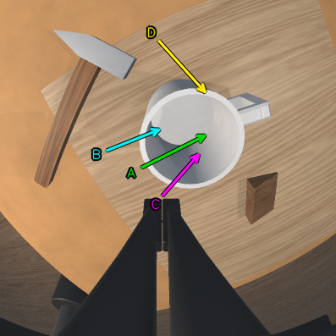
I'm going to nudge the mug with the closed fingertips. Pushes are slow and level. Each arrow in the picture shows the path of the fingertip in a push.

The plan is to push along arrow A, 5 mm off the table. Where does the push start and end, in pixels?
From (142, 167) to (204, 135)

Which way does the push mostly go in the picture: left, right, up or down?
right

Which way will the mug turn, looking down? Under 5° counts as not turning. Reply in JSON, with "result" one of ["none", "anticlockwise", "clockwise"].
{"result": "anticlockwise"}
